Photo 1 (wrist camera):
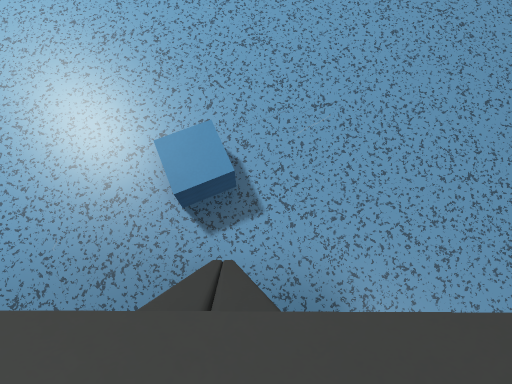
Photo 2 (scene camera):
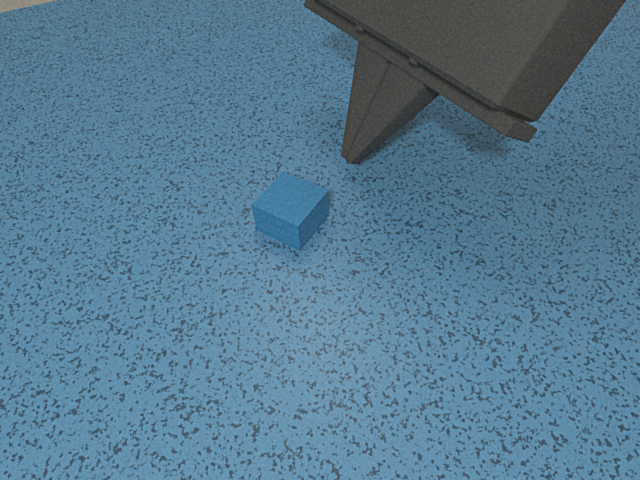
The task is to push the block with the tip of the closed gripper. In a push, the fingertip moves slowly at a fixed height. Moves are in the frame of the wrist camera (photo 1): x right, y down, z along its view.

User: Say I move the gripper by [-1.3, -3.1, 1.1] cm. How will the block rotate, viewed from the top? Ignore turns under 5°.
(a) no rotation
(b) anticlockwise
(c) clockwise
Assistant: c
